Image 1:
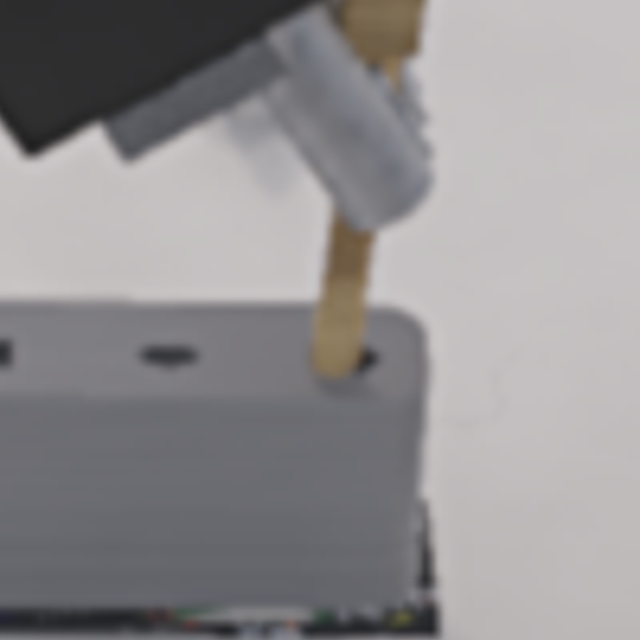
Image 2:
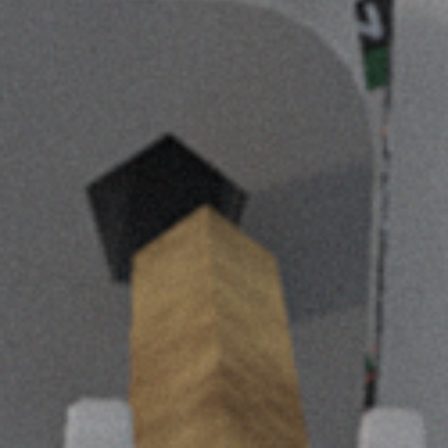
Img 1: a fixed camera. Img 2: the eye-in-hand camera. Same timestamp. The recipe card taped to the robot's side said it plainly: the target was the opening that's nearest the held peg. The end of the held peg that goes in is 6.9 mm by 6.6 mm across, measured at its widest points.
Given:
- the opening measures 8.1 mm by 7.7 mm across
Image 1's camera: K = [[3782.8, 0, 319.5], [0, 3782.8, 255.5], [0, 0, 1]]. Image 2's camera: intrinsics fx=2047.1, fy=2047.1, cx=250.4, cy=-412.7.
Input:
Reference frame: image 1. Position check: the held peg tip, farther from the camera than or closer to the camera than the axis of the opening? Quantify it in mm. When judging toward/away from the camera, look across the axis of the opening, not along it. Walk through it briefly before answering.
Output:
Image 1: leading end at [332, 363], opening at [352, 358]
Image 2: leading end at [204, 279], opening at [166, 217]
Let g be the gap along the axis, d the offset away from image 1's camera, and s the offset to the right in image 1
s ≈ -2.7 mm
In image 1 it looks -0.8 mm out along the axis: 0.84 g + 0.55 d = -0.8
In image 2 it looks 2.3 mm across the axis (right is positive): -1.0 d - 0.03 s = 2.3
Solving: g = 0.5 mm, d = -2.2 mm
=> 2.2 mm closer
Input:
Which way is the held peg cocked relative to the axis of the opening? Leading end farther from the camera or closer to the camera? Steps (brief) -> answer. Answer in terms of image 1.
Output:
If it were straight, the held peg would be seen about 57° from end-on
It's seen about 54° from end-on
Its tail end leans 57 - 54 = 3° closer to the camera, so its leading end points farther from the camera
=> farther
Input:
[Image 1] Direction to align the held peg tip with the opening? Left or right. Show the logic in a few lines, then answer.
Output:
Leading end at [332, 363], opening at [352, 358]
Gap along the axis ≈ 0.4 mm
Pushed straight in, it lands at [332, 365]
Its miss has a component of 19.8 px left
Scale that way ≈ 7.21 px/mm
Offset = 19.8 / 7.21 = 2.7 mm
=> right
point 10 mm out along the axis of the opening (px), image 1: [355, 297]
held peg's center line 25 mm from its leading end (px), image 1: [353, 214]
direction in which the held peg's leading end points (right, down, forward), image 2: [-0.05, 0.00, 1.00]
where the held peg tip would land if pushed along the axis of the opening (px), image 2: [204, 276]
